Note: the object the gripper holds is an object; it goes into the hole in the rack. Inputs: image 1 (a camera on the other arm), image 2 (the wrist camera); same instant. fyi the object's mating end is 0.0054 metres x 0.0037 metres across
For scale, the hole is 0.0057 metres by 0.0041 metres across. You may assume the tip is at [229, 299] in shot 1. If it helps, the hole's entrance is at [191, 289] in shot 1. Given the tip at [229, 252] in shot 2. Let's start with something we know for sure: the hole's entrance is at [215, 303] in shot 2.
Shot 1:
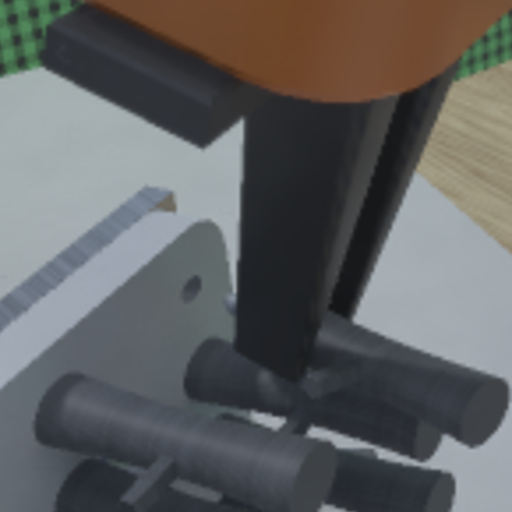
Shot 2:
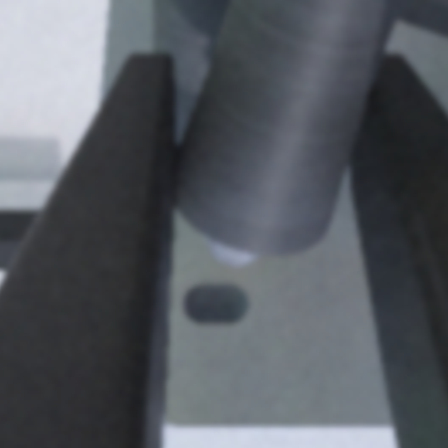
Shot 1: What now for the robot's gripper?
Swing the object's rear end 8.8° up in the image and 7.3° away from the camera, pivoting on its tip. Turn it 16.8° counterclockwise, as seen from its rear end. Shift the object 1.2 mm away from the camera. Then push it straight in.

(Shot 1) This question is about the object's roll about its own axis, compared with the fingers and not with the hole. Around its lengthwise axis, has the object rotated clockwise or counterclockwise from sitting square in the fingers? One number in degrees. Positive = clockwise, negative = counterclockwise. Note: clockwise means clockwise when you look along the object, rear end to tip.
+16.5

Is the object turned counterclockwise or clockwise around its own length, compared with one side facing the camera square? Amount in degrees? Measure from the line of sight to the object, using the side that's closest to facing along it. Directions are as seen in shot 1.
Unclear from this view: probably between 15.0° counterclockwise and 64.0° counterclockwise. A closer look or another angle would help.
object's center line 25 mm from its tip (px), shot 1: [346, 351]
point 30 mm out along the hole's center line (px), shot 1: [346, 324]
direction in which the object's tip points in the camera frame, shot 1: [-0.76, -0.24, 0.61]
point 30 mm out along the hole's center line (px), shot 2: [216, 64]
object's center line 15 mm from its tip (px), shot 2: [272, 128]
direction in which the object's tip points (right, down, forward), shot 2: [-0.19, 0.72, 0.66]
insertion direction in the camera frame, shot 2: [0.00, 0.71, 0.71]
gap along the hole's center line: 8.5 mm
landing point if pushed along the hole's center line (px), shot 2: [228, 309]
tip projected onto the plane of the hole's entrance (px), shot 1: [187, 290]

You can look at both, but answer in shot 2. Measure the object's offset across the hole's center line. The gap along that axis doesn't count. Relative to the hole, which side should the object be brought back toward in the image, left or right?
Left
